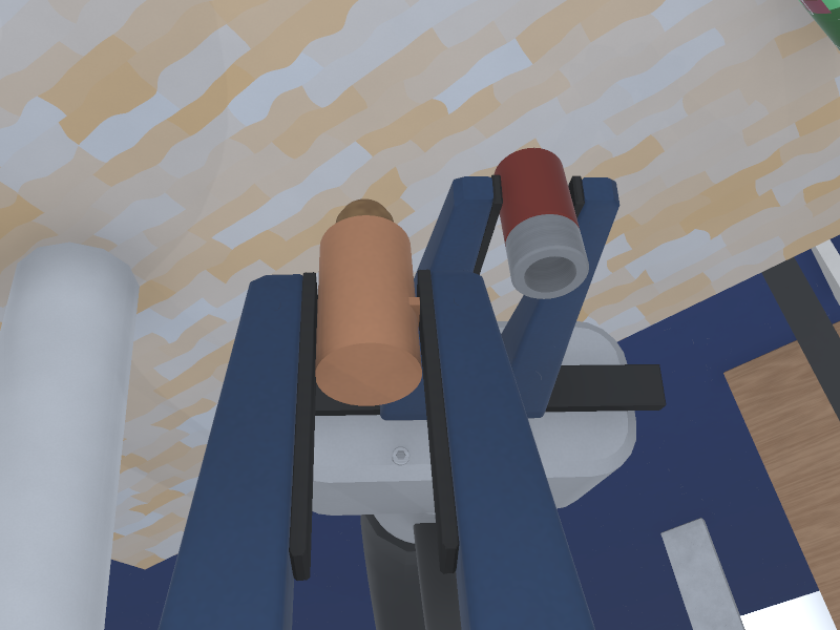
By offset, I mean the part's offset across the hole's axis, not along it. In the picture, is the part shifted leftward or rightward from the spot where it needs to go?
It's shifted leftward.
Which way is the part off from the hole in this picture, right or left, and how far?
Left, 25.2 mm
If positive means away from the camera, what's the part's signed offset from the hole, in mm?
-21.5 mm
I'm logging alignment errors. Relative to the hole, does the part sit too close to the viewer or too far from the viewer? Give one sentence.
It sits too close to the viewer.
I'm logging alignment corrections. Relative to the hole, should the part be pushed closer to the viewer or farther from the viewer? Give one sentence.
It should be pushed farther from the viewer.
